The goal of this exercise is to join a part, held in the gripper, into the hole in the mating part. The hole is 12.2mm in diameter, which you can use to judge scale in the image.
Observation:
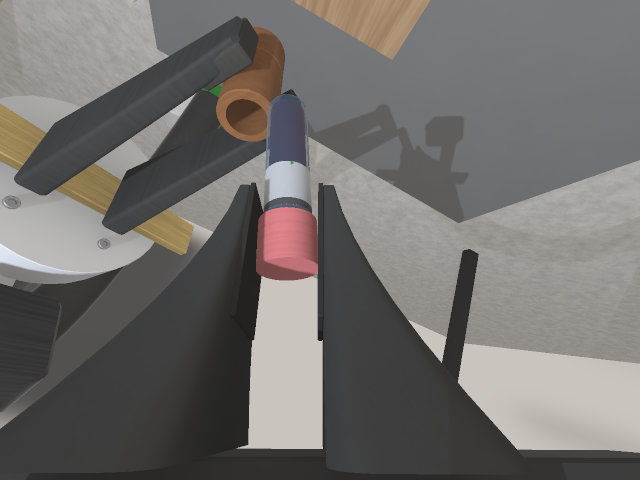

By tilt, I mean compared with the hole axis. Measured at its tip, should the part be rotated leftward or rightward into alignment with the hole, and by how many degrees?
Rightward, 4°

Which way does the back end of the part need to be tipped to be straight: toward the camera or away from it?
The back end needs to be tipped toward the camera.

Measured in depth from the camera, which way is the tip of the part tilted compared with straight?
Toward the camera

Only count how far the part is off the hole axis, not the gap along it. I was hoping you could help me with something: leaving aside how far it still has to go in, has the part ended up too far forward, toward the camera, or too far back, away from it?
forward

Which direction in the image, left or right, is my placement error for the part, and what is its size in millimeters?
Right, 10.9 mm

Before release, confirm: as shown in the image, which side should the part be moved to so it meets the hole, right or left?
Left
